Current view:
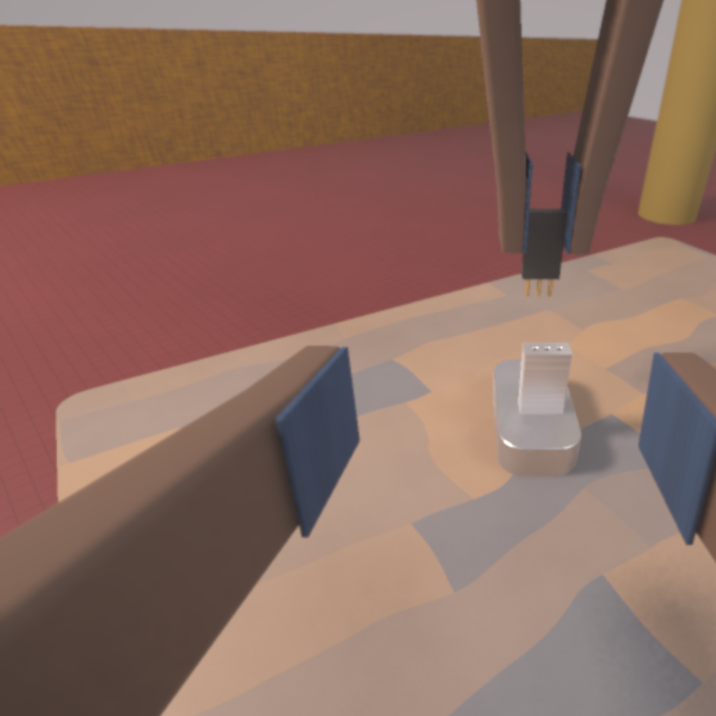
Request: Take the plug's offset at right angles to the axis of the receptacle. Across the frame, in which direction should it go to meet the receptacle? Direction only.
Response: right

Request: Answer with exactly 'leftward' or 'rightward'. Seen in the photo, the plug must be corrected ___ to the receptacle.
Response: rightward

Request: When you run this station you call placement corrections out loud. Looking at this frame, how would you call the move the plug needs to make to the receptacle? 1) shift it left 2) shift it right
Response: 2

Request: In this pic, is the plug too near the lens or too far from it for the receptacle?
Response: Too far

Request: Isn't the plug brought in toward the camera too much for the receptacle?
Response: No

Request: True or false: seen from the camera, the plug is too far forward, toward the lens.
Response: False
